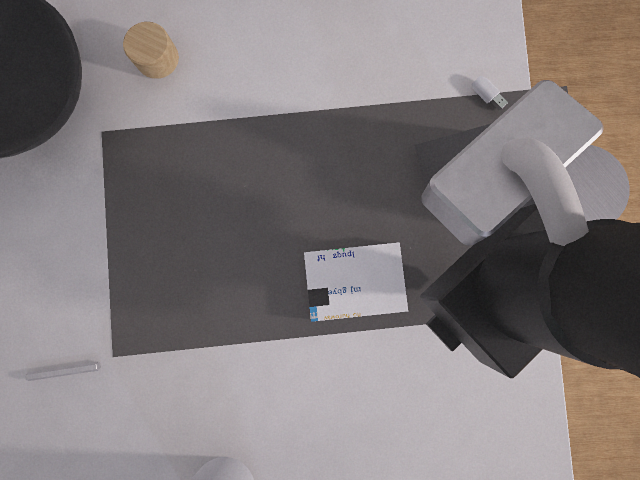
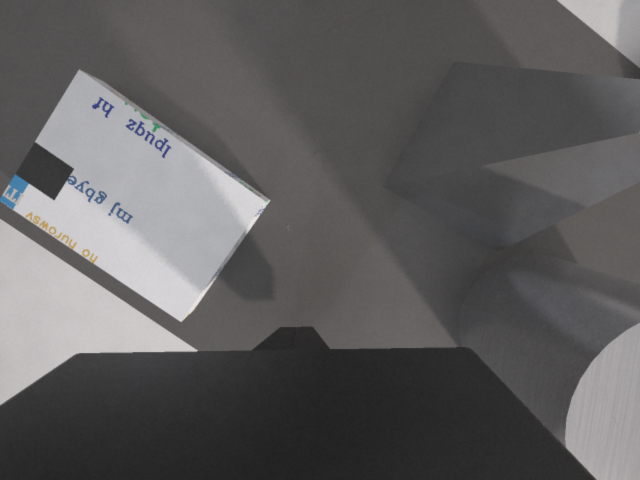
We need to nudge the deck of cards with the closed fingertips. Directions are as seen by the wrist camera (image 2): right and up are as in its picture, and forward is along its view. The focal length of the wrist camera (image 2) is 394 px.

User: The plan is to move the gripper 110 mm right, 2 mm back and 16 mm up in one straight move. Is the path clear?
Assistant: No

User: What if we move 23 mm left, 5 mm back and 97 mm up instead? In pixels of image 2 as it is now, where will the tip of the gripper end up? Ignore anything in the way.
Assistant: [239, 100]

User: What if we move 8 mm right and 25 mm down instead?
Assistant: [317, 402]

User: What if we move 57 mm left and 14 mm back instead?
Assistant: [143, 350]

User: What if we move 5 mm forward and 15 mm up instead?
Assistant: [297, 303]
